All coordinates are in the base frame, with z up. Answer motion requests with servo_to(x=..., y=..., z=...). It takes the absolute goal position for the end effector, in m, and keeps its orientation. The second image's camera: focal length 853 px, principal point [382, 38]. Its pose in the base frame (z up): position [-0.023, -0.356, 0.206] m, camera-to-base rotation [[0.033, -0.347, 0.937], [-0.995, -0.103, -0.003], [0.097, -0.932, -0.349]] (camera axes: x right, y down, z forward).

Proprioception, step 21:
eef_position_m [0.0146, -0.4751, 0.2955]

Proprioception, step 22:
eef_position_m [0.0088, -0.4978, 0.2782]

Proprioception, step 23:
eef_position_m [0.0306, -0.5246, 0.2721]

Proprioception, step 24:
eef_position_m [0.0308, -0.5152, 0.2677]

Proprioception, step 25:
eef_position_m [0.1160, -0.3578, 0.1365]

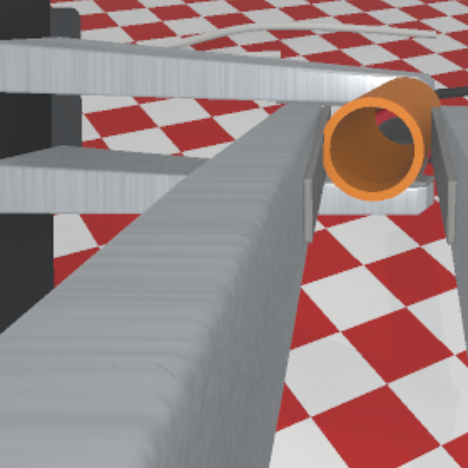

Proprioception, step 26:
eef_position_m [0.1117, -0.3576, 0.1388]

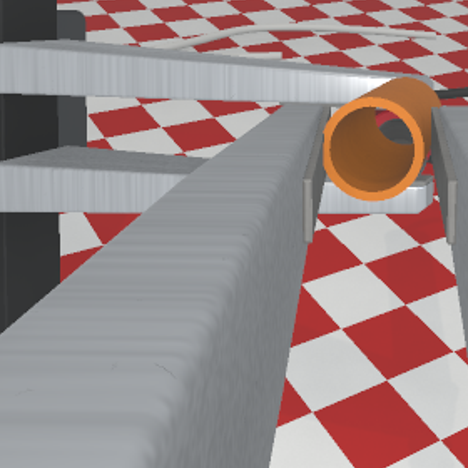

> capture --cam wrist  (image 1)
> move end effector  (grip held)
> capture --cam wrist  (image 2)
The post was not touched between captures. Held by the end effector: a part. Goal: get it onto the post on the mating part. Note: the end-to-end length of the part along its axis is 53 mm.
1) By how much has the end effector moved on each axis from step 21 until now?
[0.0971, 0.1175, -0.1567]

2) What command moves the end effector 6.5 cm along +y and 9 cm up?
servo_to(x=0.1117, y=-0.2926, z=0.2288)
